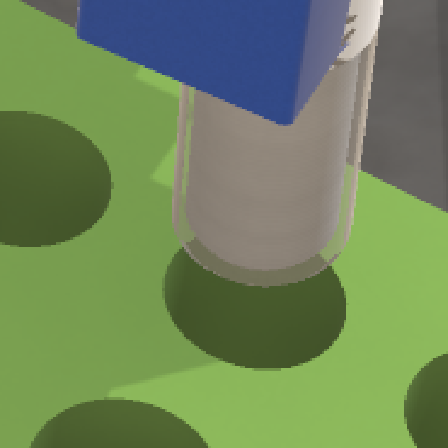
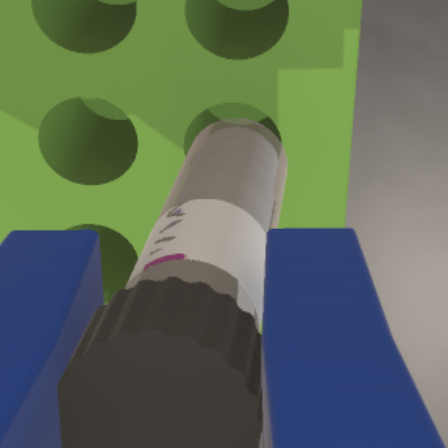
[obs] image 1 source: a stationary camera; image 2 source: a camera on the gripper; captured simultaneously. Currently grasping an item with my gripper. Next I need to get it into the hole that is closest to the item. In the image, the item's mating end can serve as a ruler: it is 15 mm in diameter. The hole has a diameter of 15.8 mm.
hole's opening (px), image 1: [255, 296]
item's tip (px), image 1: [260, 222]
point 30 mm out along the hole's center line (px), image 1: [316, 49]
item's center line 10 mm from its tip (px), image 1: [269, 144]
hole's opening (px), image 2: [233, 147]
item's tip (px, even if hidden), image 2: [238, 161]
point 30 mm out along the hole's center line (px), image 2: [218, 259]
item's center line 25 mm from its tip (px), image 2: [211, 248]
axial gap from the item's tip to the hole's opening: 0.007 m
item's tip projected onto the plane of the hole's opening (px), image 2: [241, 139]
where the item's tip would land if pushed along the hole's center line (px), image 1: [246, 280]
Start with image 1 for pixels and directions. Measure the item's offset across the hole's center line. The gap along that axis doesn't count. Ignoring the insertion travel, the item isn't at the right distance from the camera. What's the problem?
It's too far from the camera.
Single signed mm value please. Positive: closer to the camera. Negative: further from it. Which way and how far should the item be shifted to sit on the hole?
2
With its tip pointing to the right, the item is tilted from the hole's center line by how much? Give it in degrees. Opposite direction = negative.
5
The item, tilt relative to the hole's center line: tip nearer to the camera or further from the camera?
further
